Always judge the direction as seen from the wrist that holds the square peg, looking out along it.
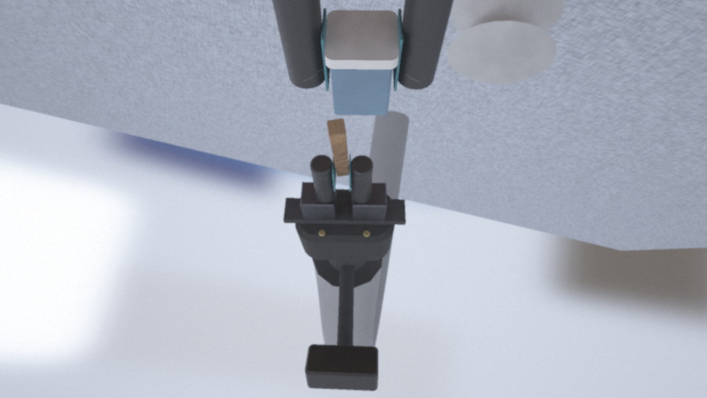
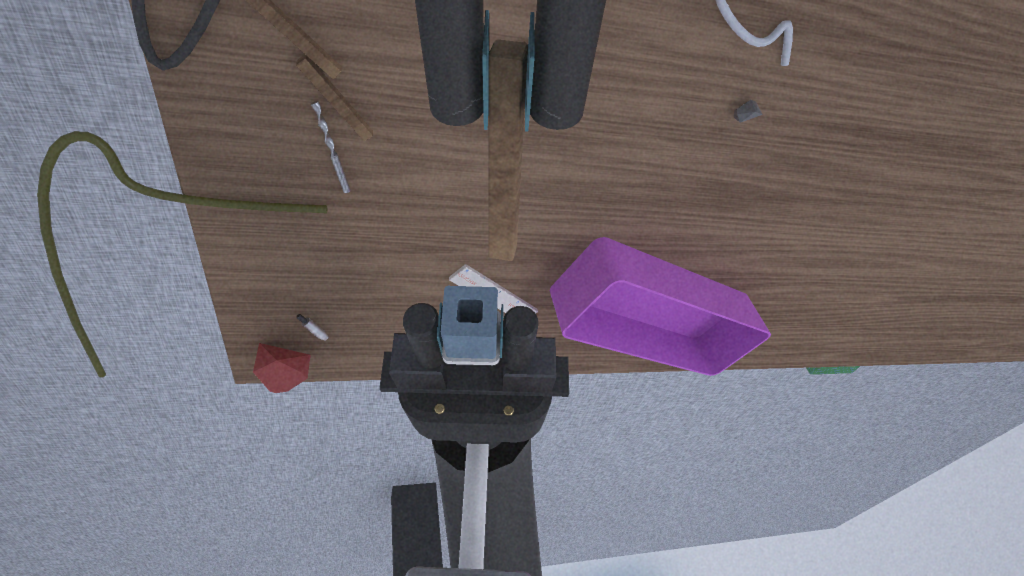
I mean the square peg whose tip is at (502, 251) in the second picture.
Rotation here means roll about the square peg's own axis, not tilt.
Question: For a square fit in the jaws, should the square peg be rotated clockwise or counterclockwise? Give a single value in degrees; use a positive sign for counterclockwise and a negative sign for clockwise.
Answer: 10
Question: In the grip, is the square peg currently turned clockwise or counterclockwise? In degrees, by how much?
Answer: clockwise, 10 degrees
